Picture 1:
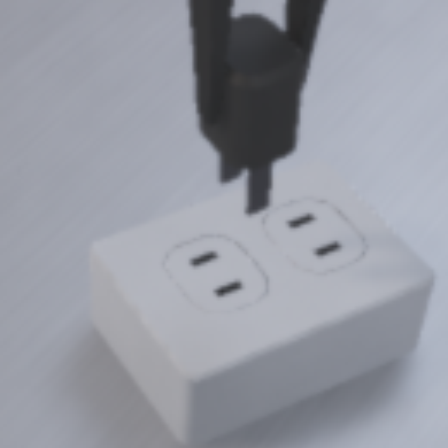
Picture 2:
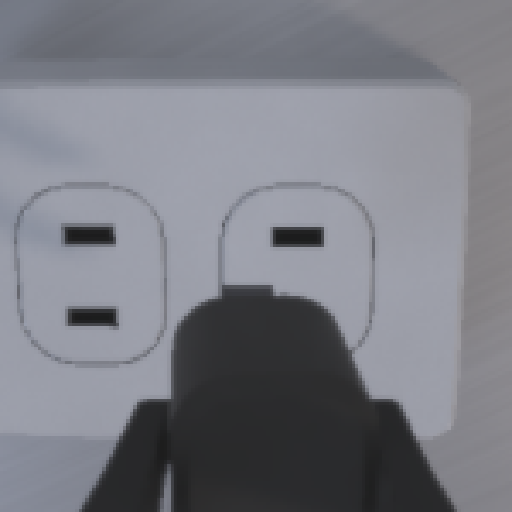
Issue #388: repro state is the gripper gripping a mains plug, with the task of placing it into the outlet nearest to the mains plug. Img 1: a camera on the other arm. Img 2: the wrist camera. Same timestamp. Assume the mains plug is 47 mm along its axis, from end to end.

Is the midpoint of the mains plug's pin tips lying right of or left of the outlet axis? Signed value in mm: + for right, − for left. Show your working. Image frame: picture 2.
Tip at (247, 337), outlet at (297, 278)
Gap along the axis ≈ 23.4 mm
Pushed straight in, it lands at (250, 281)
Its miss has a component of 47.1 px left
Scale that way ≈ 6.73 px/mm
Offset = 47.1 / 6.73 = 7.0 mm
Answer: -7.0

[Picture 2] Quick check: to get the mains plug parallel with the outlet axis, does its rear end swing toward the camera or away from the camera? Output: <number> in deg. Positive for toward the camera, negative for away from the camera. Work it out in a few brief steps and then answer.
If it were straight, the mains plug would be seen about 21° from end-on
It's seen about 18° from end-on
Its rear end leans 21 - 18 = 3° toward the camera, so its tip points away from the camera
Answer: -3

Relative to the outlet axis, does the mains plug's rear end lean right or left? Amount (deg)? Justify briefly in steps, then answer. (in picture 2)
Tip at (247, 337)
30 mm back along its center line: (263, 427)
If it were straight, that would be at (242, 440)
The difference has a component of 21.5 px right
At about 9.71 px/mm, that's 21.5 / 9.71 = 2.2 mm
Its rear end leans asin(2.2 / 30) = 4° that way, so its tip points left
Answer: 4° right
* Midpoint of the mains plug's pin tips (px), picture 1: (244, 195)
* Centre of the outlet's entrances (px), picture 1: (216, 273)
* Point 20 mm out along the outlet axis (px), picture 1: (220, 216)
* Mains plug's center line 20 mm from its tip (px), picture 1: (247, 135)
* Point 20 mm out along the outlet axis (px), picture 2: (301, 324)
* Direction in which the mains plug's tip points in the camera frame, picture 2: [-0.07, -0.17, 0.98]
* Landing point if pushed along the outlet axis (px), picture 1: (237, 263)

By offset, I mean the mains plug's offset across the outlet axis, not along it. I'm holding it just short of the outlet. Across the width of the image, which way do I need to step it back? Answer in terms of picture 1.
To the left.
